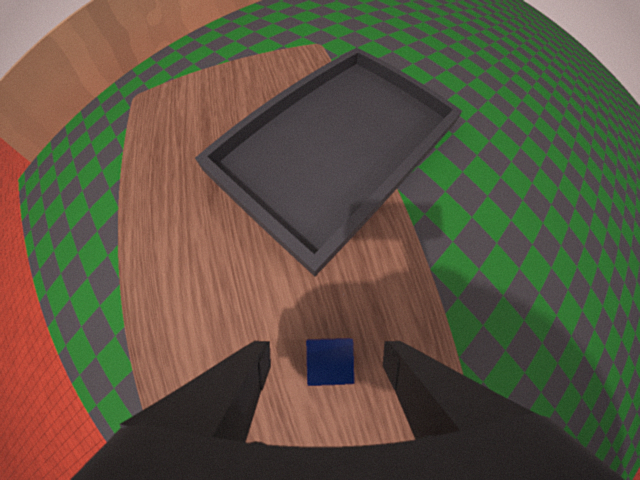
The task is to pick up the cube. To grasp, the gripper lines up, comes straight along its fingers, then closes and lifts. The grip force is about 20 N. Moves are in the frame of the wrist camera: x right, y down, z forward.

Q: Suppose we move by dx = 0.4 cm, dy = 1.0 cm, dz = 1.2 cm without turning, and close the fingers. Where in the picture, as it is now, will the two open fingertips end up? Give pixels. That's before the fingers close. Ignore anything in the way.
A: [281, 361] and [384, 361]

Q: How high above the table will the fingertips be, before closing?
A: 1.5 cm

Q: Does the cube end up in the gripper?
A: Yes
